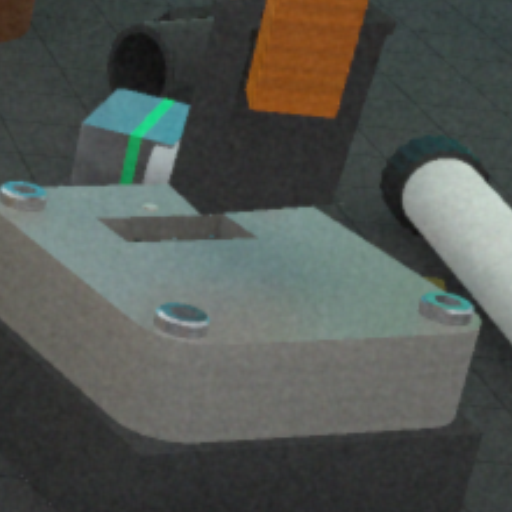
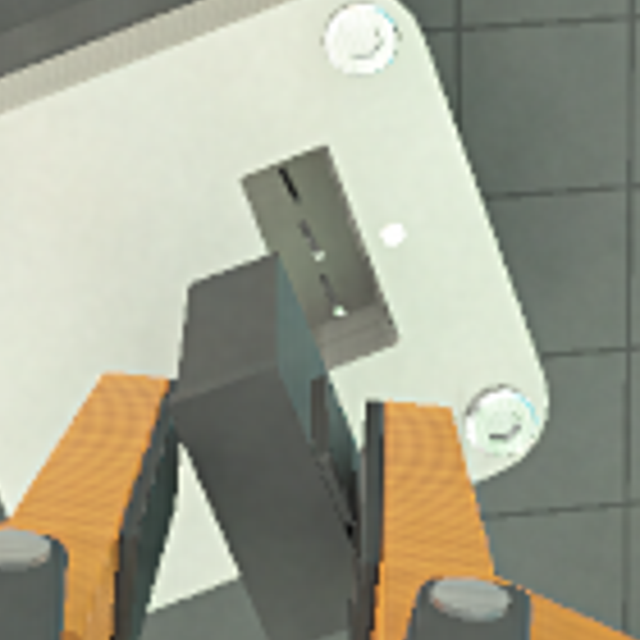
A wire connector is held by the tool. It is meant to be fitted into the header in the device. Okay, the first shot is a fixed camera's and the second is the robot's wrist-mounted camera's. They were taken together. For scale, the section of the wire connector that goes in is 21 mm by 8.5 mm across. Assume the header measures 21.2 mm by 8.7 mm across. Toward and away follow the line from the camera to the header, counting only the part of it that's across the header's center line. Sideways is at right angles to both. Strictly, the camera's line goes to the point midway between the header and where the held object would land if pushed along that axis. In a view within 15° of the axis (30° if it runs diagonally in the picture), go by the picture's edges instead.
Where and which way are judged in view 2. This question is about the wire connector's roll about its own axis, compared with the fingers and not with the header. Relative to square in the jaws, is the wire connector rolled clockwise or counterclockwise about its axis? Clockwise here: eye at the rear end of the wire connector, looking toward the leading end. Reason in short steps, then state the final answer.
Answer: Across its leading end, its midline runs from (232,384) to (320,352)
Square in the fingers, that would run from (229,364) to (323,372)
So it's rolled about 26° counterclockwise
So: Counterclockwise
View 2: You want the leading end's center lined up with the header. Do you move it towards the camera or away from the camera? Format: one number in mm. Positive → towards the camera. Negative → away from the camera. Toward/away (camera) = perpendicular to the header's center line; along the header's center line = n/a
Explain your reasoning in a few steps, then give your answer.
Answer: View 2: leading end at (276,368), header at (321,261)
View 1: leading end at (249,195), header at (177,228)
Let g be the gap along the axis, d the offset away from view 2's camera, and s the offset to the right in view 2
s ≈ -7.7 mm
In view 2 it looks 6.8 mm out along the axis: 0.36 g + 0.93 d + 0.05 s = 6.8
In view 1 it looks 6.4 mm out along the axis: 0.94 g + 0.21 d + 0.27 s = 6.4
Solving: g = 8.0 mm, d = 4.6 mm
So: +4.6
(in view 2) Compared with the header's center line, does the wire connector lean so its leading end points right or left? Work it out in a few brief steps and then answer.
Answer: Leading end at (276,368)
20 mm back along its center line: (275,465)
If it were straight, that would be at (310,461)
The difference has a component of 33.7 px left
At about 12.41 px/mm, that's 33.7 / 12.41 = 2.7 mm
Its rear end leans asin(2.7 / 20) = 8° that way, so its leading end points right
So: Right
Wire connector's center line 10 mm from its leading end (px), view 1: (268,132)
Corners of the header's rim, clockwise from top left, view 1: (95,217), (224,214), (258,238), (127,242)
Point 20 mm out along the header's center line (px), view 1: (206,94)
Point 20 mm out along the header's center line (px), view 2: (359,338)
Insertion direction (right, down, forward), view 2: [-0.12, -0.24, 0.96]
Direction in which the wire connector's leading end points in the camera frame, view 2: [0.02, -0.26, 0.97]
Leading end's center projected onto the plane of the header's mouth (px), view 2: (264,336)
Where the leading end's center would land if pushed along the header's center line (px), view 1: (237,248)
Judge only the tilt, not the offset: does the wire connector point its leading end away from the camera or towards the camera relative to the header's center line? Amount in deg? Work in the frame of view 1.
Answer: Away, 8 degrees
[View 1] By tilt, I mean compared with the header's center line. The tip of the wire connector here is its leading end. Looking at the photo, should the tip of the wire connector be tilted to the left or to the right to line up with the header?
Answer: To the right.
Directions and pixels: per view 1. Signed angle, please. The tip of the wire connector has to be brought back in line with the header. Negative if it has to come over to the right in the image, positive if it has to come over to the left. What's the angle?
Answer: -3°
